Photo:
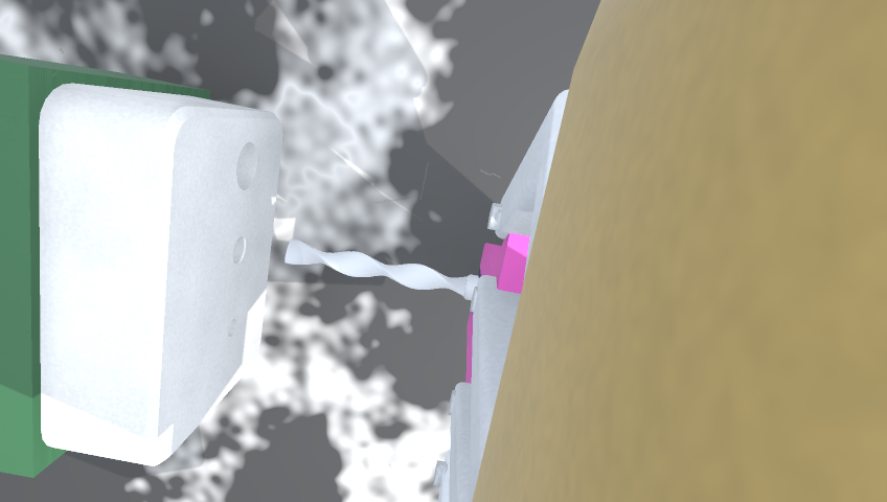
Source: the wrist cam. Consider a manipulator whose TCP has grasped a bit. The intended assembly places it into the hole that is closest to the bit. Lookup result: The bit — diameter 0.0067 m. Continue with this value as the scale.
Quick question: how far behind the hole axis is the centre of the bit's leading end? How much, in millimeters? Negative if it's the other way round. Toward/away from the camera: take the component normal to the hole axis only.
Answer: +4.3
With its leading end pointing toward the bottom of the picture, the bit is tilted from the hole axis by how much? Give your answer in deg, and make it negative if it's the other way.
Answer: 0
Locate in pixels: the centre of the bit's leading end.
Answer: (288, 250)
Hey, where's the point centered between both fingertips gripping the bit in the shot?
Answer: (511, 292)
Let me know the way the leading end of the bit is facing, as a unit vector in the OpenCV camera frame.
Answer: [-0.98, -0.20, 0.00]
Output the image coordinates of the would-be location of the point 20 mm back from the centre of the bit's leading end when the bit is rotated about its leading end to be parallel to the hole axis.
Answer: (363, 265)
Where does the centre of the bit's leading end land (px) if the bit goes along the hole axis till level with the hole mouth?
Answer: (247, 242)
